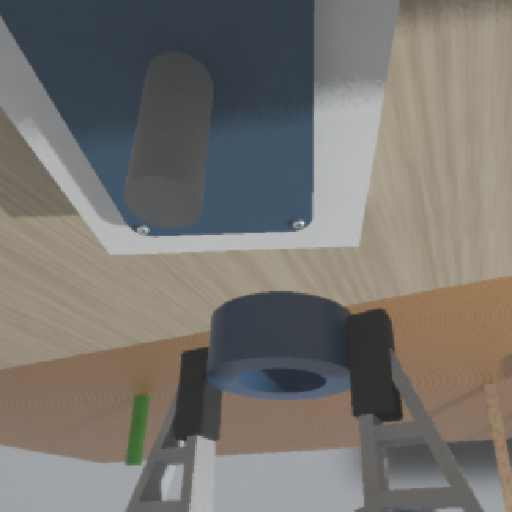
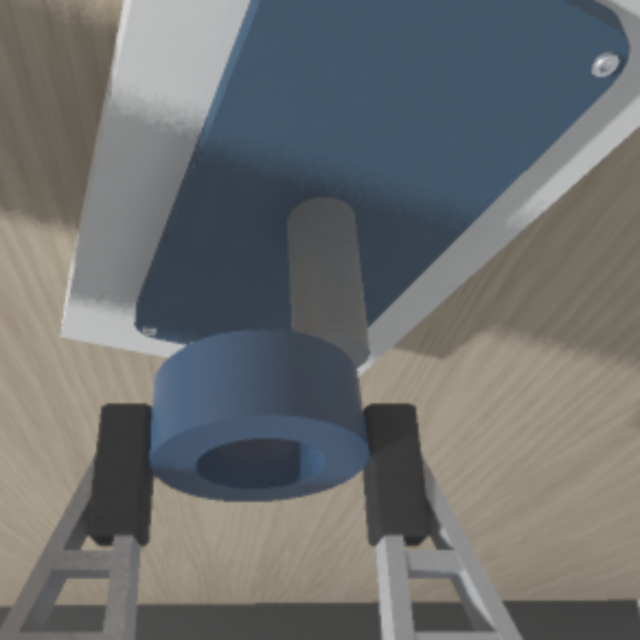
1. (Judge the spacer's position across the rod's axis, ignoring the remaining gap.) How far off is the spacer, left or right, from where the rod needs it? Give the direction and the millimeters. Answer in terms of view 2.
14.8 mm left
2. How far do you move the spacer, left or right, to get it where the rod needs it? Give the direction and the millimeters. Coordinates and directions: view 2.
14.8 mm right
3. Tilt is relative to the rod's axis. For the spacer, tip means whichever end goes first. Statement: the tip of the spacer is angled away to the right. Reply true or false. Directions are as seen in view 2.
false
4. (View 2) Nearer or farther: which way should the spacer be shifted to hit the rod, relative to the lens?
Farther
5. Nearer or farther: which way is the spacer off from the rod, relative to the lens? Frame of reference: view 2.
Nearer
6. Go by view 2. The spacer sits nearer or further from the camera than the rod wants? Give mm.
Nearer, 27.9 mm.
